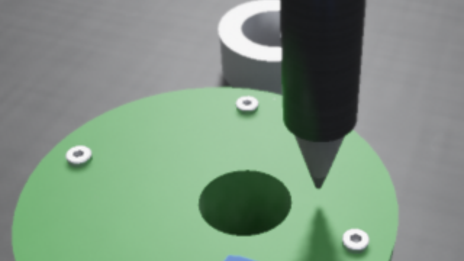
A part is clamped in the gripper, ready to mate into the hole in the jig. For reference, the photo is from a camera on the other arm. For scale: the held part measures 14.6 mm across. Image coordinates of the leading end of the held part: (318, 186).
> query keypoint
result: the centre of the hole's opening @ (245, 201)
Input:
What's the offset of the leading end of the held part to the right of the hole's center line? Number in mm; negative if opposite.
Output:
15.8
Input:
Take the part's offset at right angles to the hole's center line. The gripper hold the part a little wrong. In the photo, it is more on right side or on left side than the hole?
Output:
Right side
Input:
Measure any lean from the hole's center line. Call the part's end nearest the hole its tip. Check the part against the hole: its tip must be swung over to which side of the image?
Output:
Left
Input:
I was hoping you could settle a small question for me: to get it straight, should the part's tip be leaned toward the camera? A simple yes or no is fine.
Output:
Yes
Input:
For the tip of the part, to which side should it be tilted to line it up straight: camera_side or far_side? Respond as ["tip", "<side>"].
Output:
["tip", "camera_side"]
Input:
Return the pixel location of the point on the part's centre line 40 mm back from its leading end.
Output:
(322, 26)
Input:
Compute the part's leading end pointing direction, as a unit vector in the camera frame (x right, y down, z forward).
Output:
[-0.02, 0.67, 0.74]
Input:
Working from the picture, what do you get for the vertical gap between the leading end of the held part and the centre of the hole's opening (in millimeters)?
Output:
3.4 mm
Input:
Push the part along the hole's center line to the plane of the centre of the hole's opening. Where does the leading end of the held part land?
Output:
(317, 197)
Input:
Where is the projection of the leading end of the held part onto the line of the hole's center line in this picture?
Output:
(244, 190)
